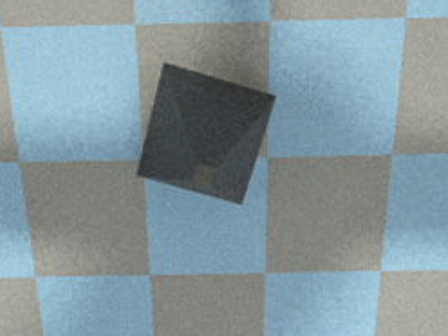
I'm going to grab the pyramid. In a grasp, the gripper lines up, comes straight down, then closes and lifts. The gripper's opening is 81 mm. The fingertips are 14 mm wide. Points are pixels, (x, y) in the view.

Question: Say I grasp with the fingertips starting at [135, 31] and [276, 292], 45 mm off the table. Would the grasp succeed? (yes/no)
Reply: yes
